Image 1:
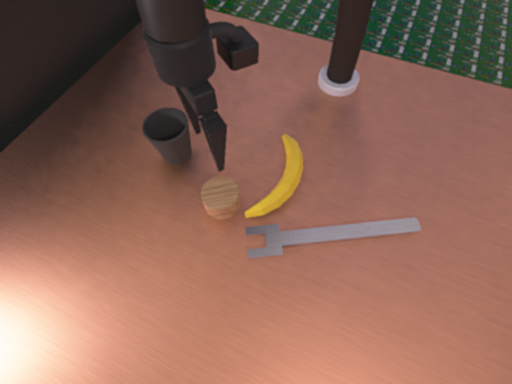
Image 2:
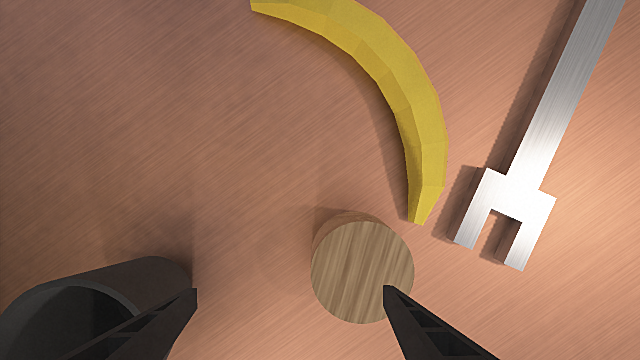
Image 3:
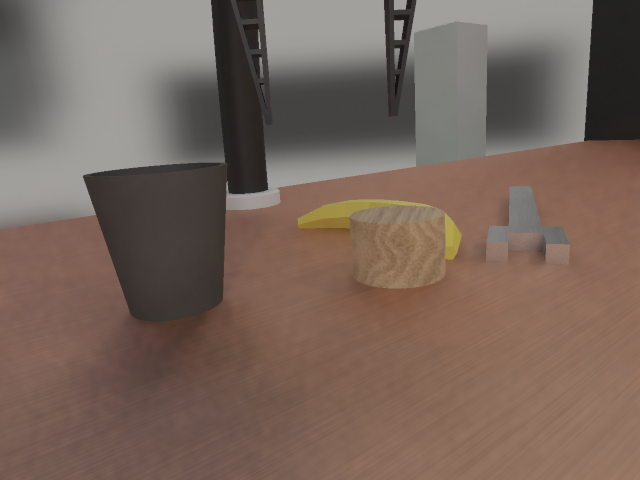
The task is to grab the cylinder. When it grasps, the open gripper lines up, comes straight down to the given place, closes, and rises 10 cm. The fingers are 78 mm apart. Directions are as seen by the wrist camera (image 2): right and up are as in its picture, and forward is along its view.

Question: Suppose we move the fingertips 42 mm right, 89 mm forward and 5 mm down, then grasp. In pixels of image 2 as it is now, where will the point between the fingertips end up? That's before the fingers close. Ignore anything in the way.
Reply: (364, 261)

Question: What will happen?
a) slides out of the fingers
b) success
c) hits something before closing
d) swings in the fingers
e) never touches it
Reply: b

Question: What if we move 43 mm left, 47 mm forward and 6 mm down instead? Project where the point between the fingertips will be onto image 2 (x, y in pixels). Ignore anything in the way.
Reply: (220, 279)

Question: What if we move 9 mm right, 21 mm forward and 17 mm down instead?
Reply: (313, 318)

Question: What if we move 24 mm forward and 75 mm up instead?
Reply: (294, 126)

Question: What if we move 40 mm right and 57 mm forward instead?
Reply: (367, 263)

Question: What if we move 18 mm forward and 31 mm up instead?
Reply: (293, 219)

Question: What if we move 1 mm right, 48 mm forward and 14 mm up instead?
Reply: (299, 243)

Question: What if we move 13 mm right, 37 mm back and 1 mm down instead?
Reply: (320, 338)

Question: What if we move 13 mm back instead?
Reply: (287, 307)
